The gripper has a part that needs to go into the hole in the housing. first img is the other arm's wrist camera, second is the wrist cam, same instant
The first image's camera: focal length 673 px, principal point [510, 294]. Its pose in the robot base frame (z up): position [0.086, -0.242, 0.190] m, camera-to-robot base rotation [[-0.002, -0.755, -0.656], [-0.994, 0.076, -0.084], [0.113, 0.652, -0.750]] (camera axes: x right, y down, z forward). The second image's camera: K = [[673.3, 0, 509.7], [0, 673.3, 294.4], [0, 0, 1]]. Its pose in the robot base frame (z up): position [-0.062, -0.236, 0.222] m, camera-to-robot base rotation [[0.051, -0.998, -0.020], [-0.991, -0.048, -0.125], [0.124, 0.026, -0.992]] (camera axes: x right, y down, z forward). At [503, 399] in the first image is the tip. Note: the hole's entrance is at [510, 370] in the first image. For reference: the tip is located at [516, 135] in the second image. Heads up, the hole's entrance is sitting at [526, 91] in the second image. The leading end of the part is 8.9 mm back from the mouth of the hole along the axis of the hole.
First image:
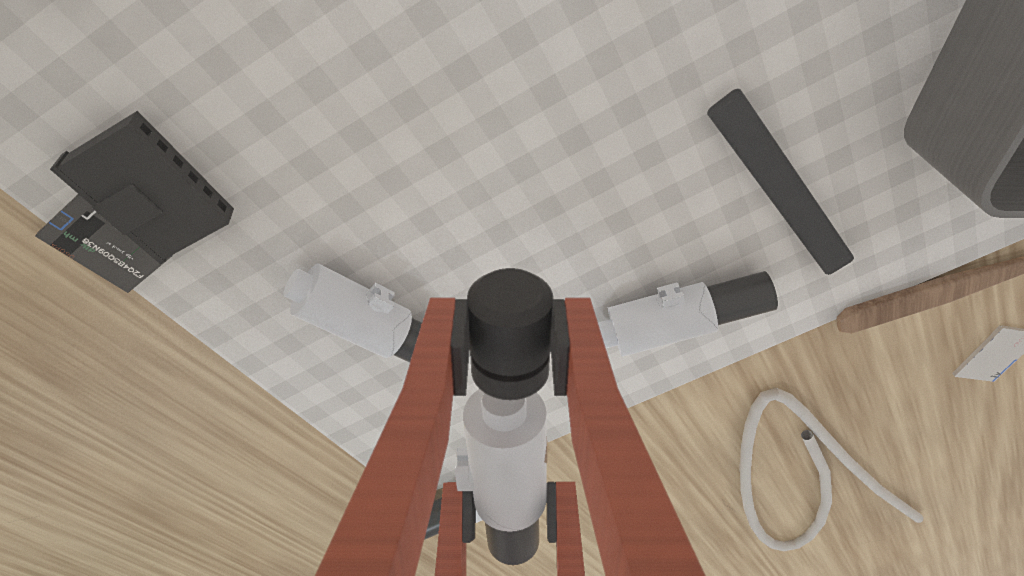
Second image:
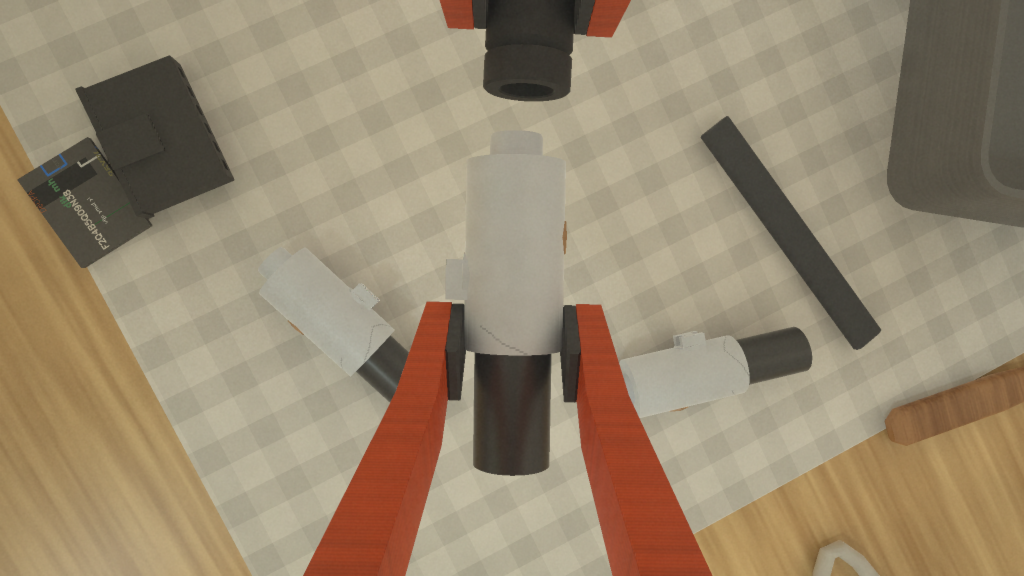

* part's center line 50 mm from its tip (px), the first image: [511, 512]
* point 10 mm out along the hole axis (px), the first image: [510, 399]
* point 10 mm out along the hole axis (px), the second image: [523, 142]
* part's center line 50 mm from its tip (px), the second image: [512, 388]
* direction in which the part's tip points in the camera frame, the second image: [0.02, -1.00, -0.04]
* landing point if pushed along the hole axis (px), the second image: [519, 89]
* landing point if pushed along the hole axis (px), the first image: [503, 373]

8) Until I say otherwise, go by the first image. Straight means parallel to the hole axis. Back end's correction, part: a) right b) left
b

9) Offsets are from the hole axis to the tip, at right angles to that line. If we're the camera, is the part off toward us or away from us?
toward us

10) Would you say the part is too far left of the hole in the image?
Yes

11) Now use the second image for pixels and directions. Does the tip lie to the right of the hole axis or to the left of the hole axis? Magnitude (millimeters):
left, 1.5 mm

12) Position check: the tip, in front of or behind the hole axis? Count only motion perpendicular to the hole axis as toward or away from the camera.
in front

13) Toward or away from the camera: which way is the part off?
Toward the camera
